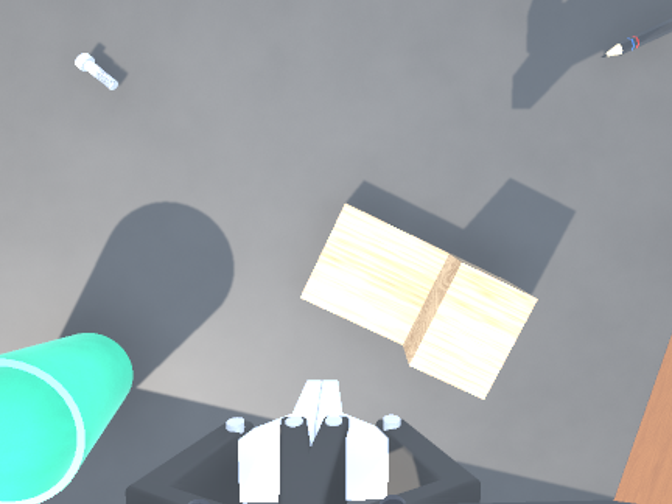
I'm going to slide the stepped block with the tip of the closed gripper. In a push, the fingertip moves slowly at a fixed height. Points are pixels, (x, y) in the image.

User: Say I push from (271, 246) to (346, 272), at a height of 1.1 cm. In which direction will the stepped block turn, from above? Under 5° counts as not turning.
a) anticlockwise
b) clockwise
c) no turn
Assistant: c
